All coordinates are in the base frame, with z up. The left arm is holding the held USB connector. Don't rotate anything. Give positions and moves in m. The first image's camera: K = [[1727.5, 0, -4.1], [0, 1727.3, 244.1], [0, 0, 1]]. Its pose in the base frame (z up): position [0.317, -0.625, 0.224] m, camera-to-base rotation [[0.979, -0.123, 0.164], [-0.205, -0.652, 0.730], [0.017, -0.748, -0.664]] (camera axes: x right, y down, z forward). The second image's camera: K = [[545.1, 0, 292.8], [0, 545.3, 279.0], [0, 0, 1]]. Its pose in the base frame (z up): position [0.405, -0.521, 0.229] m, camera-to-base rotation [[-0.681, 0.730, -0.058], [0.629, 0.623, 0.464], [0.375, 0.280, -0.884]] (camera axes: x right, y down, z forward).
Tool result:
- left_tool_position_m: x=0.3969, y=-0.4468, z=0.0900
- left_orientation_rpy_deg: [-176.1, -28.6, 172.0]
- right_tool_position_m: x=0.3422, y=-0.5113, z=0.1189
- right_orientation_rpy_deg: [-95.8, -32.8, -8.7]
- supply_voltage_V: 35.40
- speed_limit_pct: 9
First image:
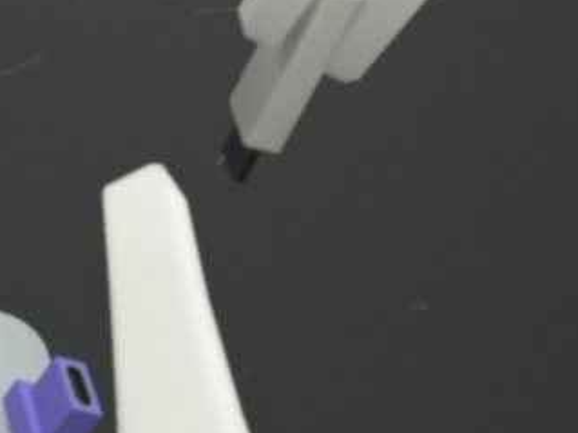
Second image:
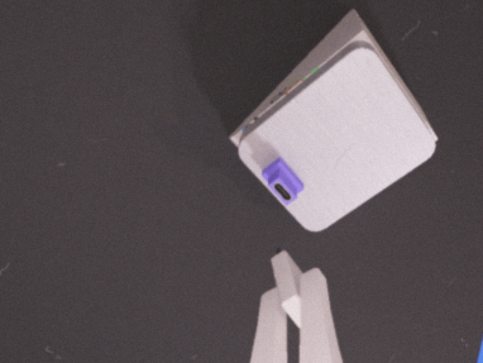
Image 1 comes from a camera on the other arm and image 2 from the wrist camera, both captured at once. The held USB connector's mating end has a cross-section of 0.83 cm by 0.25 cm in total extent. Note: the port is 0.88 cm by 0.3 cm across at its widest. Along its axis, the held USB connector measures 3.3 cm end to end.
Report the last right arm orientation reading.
[-95.8, -32.8, -8.7]
